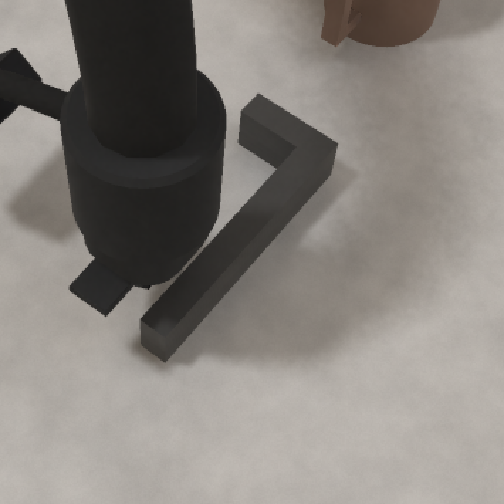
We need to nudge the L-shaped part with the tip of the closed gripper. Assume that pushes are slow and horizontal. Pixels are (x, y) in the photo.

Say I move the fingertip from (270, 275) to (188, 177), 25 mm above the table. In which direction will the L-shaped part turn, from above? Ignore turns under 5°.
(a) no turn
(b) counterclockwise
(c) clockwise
c
